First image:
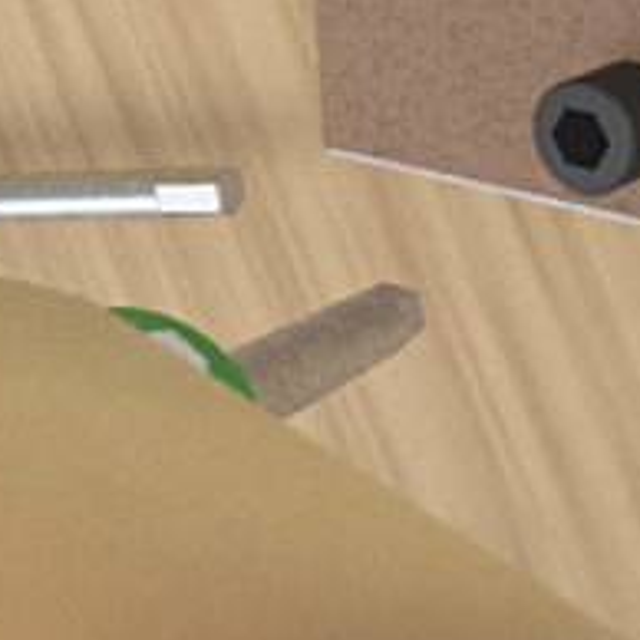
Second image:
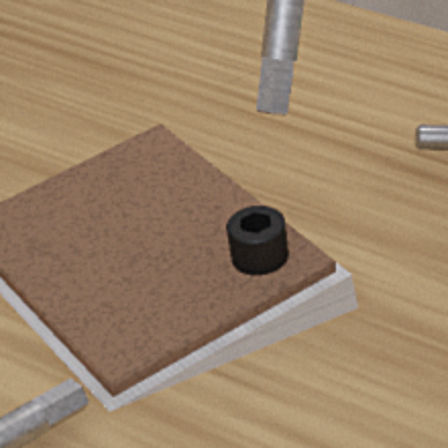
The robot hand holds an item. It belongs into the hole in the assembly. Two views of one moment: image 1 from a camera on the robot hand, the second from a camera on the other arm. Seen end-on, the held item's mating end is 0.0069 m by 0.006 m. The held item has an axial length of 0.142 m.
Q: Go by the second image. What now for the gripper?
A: Tilt the item's back end 14° left and 28° closer to the camera, pivoting on its leading end. Turn it 10° counterclockwise, as seen from its back end. Shift the item 6.0 mm left and 7.8 mm farther from the camera. Then slide it straight in.
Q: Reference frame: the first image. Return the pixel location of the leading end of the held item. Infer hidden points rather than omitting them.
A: (394, 314)
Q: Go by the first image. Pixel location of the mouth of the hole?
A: (580, 139)
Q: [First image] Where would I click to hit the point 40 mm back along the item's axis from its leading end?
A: (279, 374)
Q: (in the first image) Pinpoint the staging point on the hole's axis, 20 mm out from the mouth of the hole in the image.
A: (456, 190)
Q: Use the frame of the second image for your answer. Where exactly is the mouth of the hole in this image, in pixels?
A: (255, 222)
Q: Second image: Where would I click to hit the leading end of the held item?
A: (271, 113)
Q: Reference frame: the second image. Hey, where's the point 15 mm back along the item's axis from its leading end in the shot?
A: (282, 30)
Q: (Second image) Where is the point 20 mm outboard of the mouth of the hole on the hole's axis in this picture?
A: (244, 143)
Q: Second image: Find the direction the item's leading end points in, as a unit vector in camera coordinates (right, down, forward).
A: [-0.12, 0.92, 0.37]
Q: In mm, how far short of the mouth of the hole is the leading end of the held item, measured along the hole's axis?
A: 31.2 mm
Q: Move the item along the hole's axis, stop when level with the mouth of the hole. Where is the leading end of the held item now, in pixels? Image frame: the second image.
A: (286, 242)
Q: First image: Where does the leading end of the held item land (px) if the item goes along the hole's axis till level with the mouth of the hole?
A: (590, 227)
